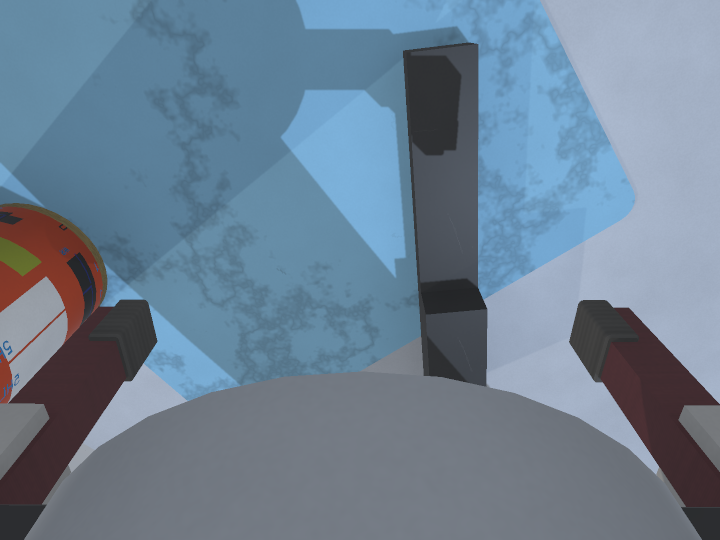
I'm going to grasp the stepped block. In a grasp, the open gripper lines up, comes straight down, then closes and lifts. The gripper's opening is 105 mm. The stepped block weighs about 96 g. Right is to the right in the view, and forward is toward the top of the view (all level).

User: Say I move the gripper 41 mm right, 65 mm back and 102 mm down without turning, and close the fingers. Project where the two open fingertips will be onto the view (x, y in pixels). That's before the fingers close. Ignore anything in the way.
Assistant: (339, 317) and (549, 317)

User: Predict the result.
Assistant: It's held firmly, and lifts cleanly.

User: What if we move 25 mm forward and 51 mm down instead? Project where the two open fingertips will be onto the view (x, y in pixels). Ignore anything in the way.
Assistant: (200, 169) and (526, 168)

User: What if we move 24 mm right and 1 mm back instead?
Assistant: (249, 326) and (667, 327)

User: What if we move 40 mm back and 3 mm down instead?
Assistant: (184, 429) and (540, 430)

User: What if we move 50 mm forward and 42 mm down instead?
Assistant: (176, 87) and (550, 87)

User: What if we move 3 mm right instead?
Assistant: (163, 321) and (583, 322)

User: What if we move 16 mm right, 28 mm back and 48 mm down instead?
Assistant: (263, 312) and (550, 313)

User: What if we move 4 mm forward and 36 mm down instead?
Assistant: (196, 247) and (530, 247)

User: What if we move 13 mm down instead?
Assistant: (171, 294) and (552, 294)
